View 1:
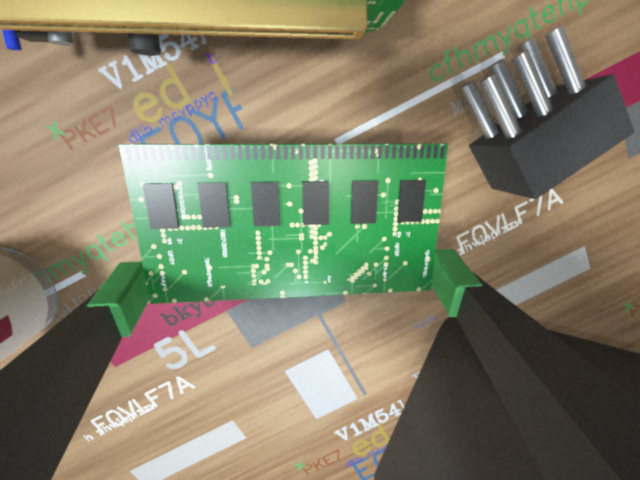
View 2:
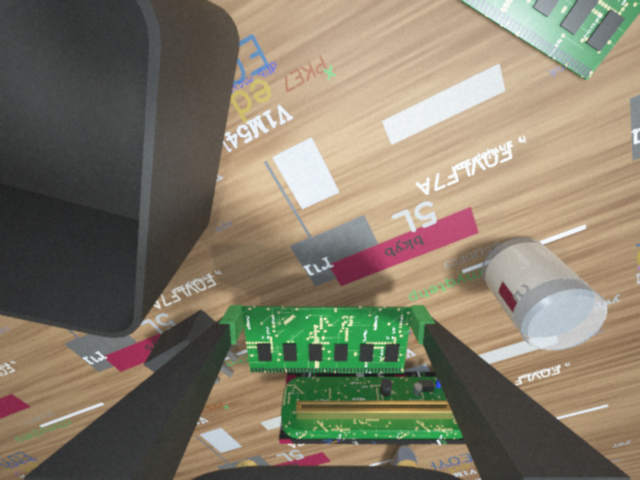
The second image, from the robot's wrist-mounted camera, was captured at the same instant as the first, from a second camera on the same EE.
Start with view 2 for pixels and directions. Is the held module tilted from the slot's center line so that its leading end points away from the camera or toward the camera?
Toward
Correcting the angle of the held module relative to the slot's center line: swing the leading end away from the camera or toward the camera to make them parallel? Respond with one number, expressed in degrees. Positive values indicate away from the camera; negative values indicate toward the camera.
3
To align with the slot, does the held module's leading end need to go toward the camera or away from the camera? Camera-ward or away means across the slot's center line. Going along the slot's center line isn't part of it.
Toward
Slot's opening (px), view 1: [162, 29]
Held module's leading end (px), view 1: [291, 143]
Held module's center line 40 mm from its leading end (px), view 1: [295, 277]
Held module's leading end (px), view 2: [326, 371]
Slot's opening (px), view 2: [374, 406]
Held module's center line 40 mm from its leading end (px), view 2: [327, 317]
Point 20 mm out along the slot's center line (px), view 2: [376, 384]
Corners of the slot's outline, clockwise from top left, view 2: [302, 403], [445, 403], [447, 408], [302, 408]
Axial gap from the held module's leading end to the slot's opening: 25.3 mm
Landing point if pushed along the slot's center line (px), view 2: [326, 399]
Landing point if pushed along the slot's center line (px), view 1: [288, 38]
